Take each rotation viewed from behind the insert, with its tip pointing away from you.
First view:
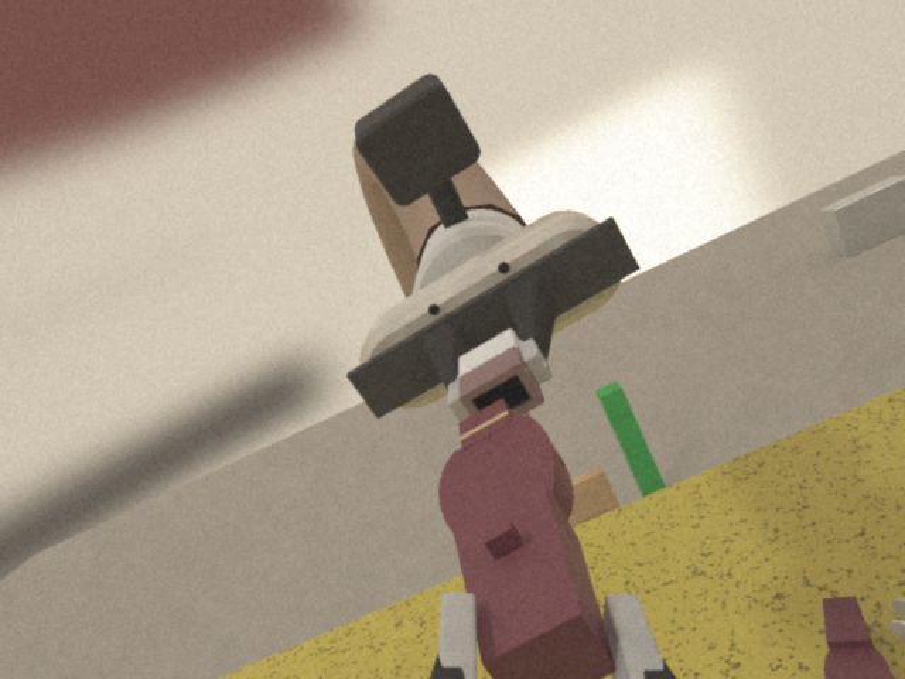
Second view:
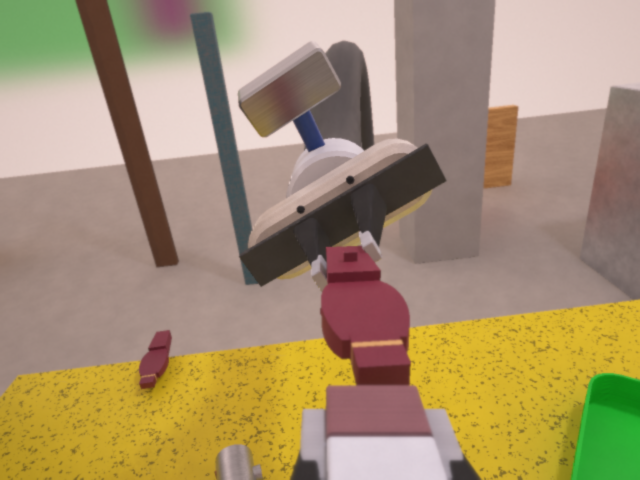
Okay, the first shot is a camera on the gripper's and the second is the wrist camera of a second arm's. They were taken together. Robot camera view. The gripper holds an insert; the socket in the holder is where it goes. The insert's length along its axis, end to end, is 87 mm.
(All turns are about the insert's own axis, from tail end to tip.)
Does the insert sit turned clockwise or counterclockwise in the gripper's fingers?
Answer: Counterclockwise
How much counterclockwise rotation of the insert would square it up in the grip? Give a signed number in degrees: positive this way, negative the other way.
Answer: -30
